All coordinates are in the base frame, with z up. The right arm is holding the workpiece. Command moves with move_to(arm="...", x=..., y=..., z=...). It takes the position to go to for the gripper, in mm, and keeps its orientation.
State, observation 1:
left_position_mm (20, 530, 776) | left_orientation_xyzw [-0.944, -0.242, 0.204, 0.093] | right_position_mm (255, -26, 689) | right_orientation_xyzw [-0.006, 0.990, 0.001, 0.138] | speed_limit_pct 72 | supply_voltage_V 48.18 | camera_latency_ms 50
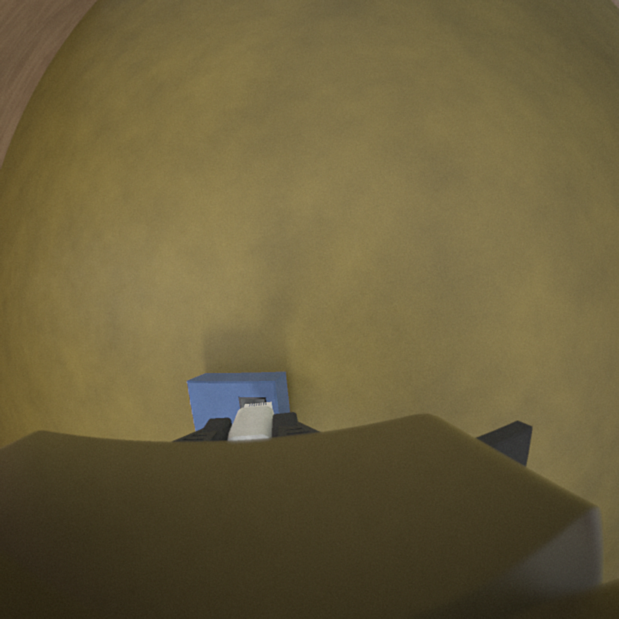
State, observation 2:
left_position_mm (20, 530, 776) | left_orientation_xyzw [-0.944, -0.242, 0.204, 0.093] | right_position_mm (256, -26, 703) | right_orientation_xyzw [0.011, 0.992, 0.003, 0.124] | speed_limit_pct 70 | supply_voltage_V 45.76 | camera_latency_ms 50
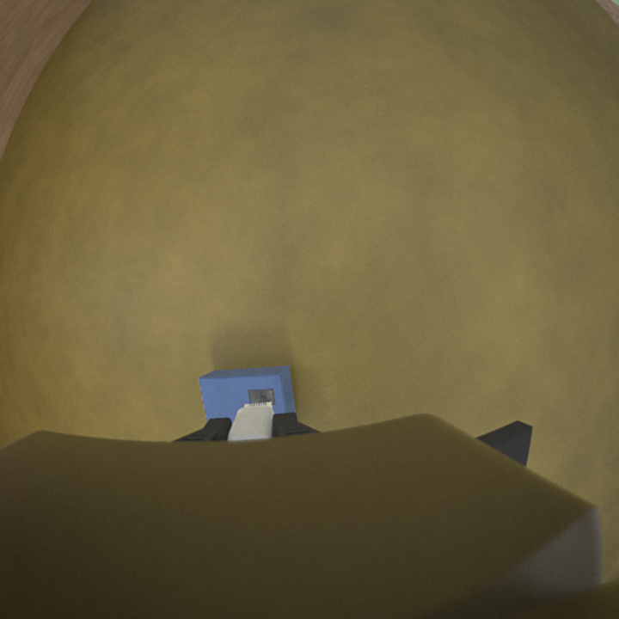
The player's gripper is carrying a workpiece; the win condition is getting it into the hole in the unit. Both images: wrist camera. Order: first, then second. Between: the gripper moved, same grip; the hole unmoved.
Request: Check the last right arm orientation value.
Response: [0.011, 0.992, 0.003, 0.124]

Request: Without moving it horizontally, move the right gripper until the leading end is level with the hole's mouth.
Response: move_to(arm="right", x=256, y=-26, z=683)
